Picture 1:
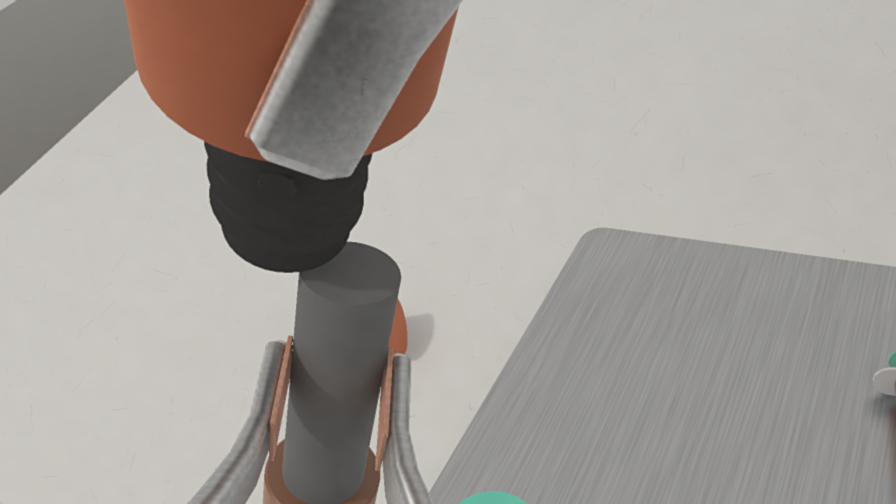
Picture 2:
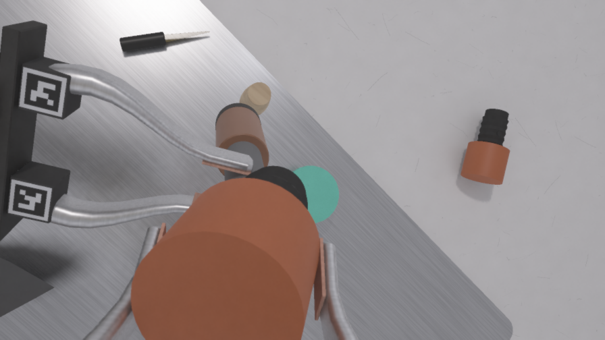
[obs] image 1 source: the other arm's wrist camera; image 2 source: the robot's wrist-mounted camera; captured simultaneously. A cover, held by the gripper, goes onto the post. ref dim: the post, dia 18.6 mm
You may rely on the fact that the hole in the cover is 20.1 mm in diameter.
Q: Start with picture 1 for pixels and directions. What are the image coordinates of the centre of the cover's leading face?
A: (287, 220)
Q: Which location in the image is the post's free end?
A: (351, 271)
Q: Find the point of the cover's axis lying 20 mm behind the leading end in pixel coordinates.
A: (290, 145)
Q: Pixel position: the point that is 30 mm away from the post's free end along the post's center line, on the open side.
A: (371, 123)
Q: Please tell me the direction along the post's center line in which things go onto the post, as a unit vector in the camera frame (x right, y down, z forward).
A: [-0.18, 0.80, 0.57]
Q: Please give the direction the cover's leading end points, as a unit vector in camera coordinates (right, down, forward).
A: [-0.20, 0.58, 0.79]
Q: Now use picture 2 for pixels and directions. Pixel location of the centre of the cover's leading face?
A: (275, 195)
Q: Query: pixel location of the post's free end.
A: (250, 215)
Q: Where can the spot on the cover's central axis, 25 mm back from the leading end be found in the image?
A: (260, 223)
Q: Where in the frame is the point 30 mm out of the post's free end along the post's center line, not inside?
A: (256, 258)
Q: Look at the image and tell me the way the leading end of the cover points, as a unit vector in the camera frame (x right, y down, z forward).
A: [0.14, -0.33, 0.93]
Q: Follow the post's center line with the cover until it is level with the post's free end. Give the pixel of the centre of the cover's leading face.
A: (274, 189)
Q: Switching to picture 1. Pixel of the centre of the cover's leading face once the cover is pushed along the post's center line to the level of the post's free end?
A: (285, 243)
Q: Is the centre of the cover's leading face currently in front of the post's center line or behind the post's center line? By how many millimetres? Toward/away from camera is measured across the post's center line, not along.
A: 6.7 mm behind
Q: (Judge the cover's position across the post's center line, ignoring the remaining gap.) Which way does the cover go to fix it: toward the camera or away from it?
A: Toward the camera, 6.7 mm.
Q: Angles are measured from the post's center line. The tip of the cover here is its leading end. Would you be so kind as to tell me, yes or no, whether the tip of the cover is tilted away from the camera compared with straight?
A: Yes
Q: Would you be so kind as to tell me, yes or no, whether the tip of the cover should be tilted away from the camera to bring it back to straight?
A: No
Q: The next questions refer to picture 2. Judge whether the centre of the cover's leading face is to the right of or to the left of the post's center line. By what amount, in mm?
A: 10.8 mm right
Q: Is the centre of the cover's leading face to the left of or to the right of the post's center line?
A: Right
